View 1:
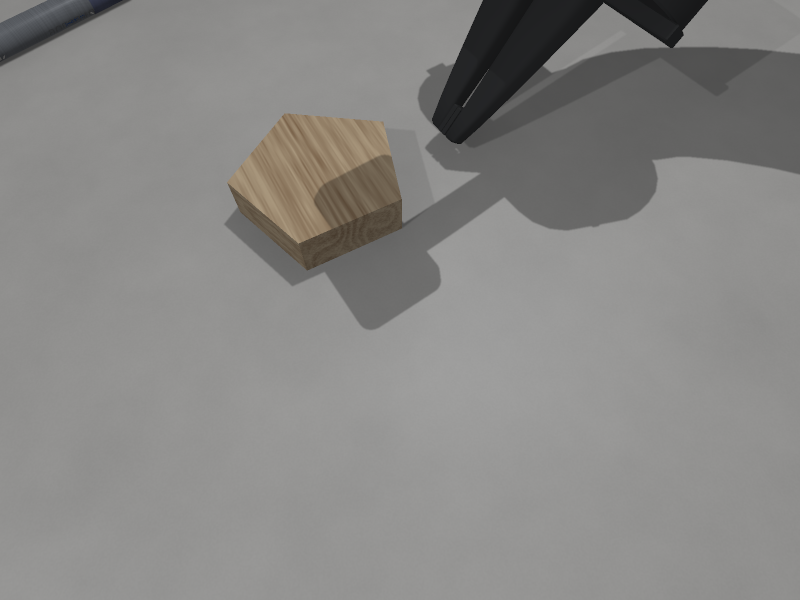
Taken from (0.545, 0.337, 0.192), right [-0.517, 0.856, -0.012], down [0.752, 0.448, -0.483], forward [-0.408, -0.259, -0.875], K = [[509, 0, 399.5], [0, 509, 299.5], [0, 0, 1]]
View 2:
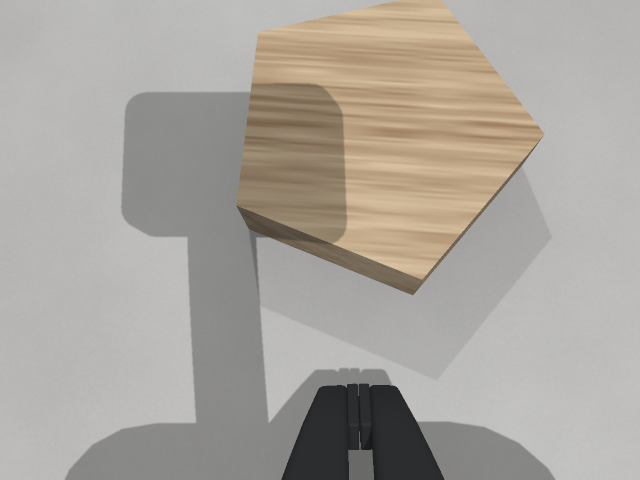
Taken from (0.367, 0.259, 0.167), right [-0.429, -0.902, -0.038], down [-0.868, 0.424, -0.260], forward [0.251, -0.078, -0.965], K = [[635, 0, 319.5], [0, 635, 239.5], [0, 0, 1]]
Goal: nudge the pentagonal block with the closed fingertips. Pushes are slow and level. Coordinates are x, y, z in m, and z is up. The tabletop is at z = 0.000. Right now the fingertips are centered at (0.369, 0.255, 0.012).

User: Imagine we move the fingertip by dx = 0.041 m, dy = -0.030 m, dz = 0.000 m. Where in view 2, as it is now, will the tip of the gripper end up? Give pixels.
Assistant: (391, 196)

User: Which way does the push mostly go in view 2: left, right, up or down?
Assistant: up

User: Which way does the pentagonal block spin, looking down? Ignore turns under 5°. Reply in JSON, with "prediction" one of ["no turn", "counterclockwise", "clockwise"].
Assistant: {"prediction": "counterclockwise"}
